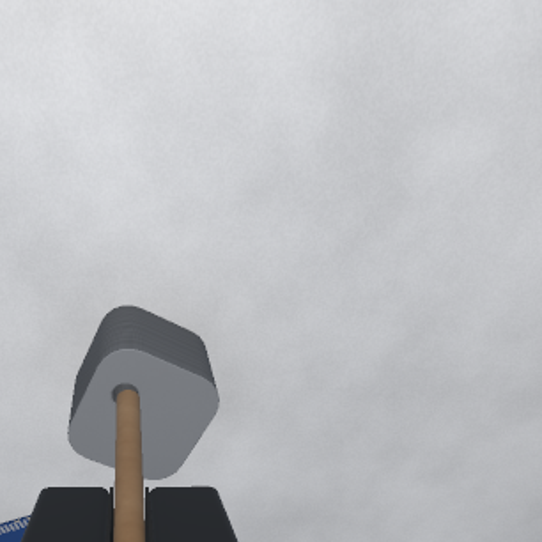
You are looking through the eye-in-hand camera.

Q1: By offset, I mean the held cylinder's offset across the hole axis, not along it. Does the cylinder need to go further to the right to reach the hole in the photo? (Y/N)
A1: N
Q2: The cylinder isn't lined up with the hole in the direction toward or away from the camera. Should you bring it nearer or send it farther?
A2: Farther
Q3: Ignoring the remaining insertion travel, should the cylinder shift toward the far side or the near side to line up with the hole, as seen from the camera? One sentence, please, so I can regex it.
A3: It should shift toward the far side.
